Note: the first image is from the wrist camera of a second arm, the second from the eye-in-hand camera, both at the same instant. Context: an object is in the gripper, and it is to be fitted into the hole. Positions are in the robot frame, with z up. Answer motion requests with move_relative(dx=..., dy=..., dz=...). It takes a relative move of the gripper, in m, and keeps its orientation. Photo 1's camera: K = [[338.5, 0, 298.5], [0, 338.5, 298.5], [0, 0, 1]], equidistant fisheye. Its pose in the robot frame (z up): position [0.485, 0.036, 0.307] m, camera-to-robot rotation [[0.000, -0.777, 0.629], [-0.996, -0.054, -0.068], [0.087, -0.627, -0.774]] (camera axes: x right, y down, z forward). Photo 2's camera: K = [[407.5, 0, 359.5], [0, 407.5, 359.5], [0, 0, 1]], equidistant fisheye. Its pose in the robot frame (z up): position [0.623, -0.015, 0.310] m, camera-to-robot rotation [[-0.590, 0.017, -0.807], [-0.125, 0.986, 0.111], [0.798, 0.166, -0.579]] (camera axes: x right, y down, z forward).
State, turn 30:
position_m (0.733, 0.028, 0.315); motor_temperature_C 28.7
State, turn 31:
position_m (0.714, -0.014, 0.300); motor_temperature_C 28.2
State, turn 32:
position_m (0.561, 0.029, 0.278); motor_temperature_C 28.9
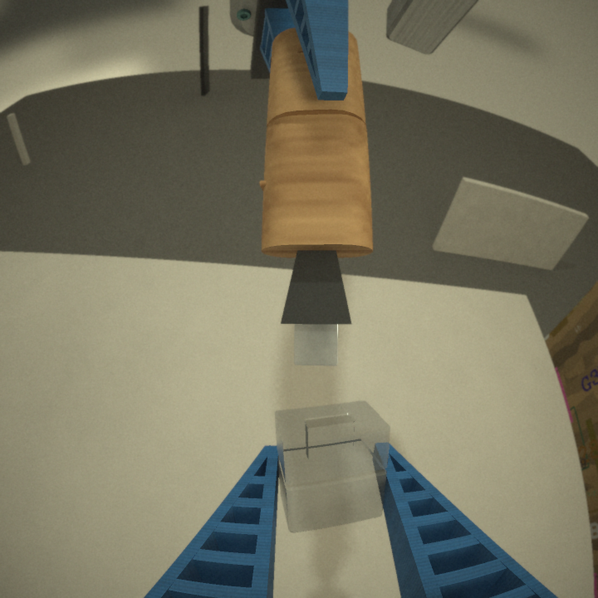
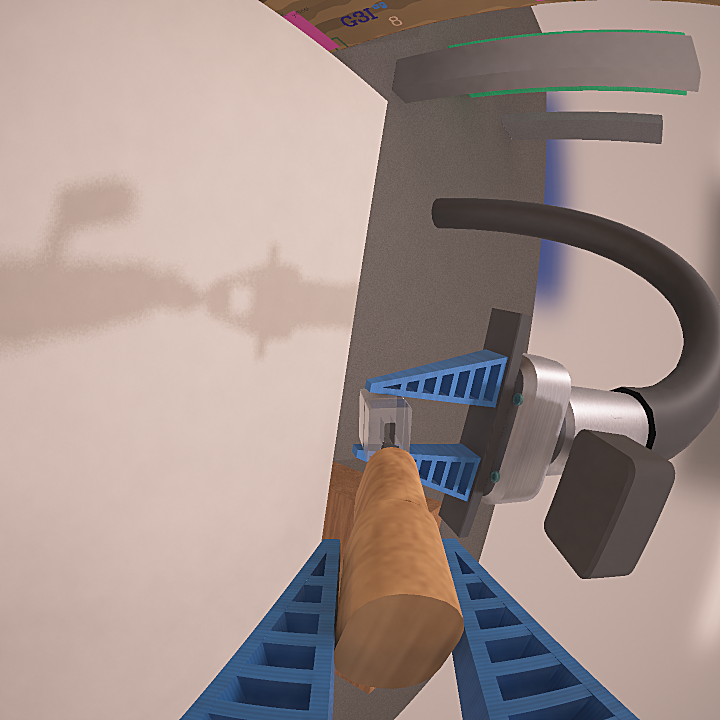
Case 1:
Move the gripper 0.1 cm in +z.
move_relative(dx=0.000, dy=0.000, dz=0.001)
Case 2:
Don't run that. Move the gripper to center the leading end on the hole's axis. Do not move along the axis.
move_relative(dx=-0.003, dy=-0.002, dz=0.003)
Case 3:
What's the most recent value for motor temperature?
28.9 C
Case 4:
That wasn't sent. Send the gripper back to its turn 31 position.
move_relative(dx=0.153, dy=-0.043, dz=0.022)
